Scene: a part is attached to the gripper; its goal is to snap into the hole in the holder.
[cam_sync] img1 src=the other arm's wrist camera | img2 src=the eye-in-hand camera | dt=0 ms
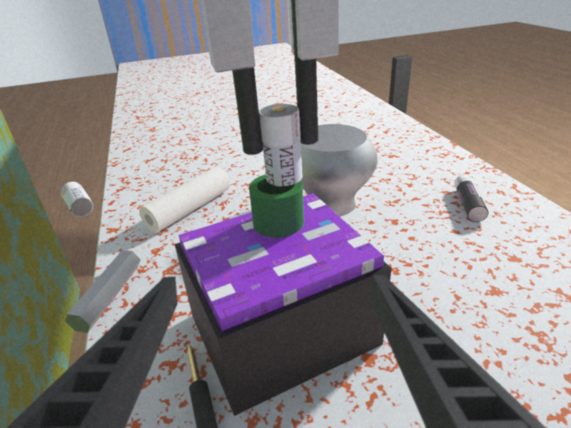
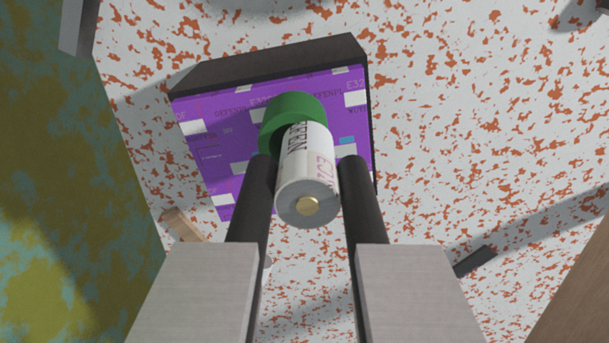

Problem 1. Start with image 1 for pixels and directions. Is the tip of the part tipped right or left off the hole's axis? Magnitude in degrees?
right, 1°
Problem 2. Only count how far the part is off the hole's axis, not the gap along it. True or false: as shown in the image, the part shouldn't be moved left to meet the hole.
False
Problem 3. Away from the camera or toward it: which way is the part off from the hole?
away
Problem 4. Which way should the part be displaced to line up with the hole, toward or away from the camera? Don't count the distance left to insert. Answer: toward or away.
toward
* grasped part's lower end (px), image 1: [284, 177]
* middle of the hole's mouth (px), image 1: [275, 184]
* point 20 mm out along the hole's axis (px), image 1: [273, 159]
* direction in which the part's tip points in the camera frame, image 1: [0.07, 0.83, 0.55]
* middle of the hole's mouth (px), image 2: [293, 146]
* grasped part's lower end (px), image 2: [307, 144]
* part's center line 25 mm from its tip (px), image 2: [307, 170]
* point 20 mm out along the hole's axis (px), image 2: [292, 166]
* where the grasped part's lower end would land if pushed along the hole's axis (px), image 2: [307, 141]
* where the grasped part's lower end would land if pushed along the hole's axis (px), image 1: [284, 181]
